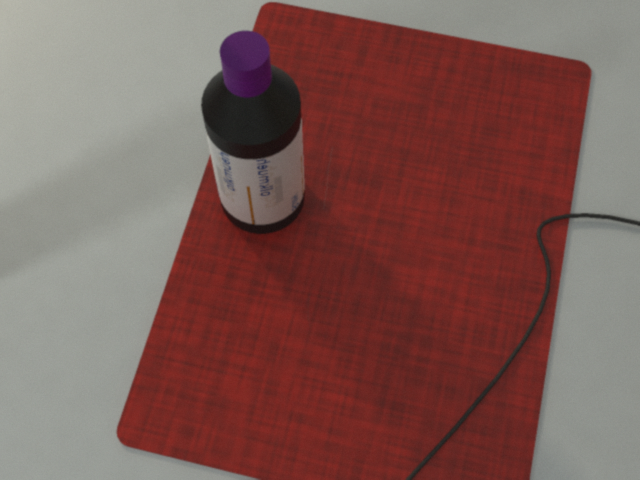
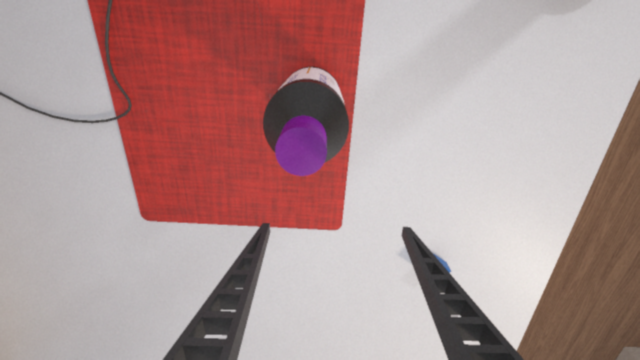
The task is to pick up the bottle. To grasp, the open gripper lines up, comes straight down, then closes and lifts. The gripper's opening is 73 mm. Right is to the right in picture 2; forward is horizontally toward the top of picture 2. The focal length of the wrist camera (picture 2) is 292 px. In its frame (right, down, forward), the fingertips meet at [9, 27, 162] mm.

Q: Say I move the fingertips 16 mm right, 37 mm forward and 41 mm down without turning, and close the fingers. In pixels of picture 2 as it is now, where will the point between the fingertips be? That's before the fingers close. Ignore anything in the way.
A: [360, 142]

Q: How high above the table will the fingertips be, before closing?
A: 146 mm

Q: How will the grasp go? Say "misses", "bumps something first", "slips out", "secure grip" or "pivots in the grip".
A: bumps something first
